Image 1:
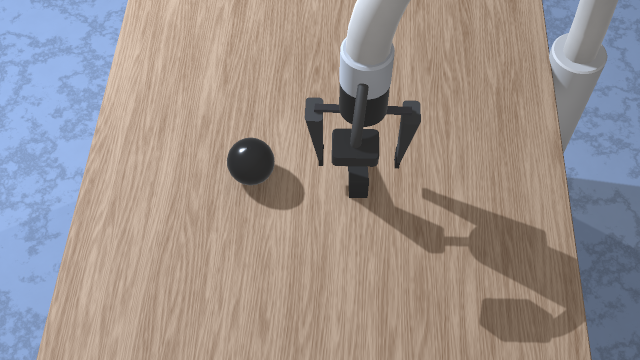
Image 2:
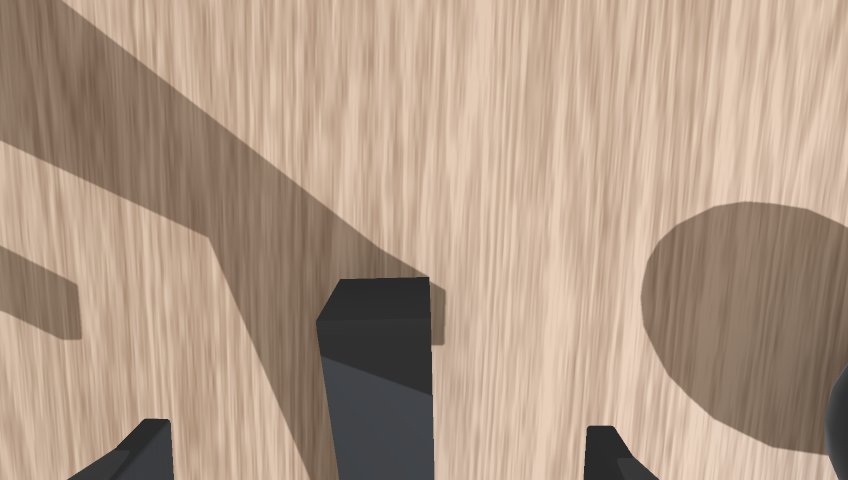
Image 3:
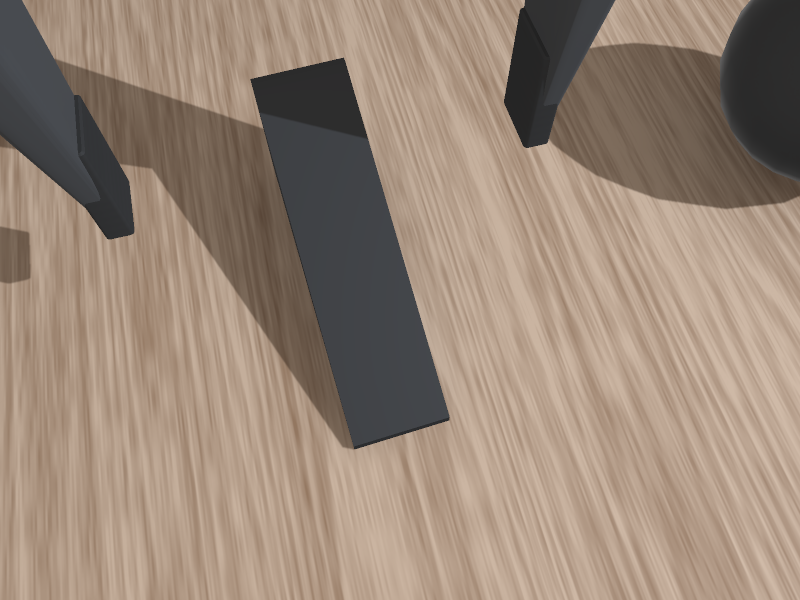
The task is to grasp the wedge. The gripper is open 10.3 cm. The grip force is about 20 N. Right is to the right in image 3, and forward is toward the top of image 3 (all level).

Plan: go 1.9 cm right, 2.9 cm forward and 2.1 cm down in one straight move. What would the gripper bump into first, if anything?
Nothing
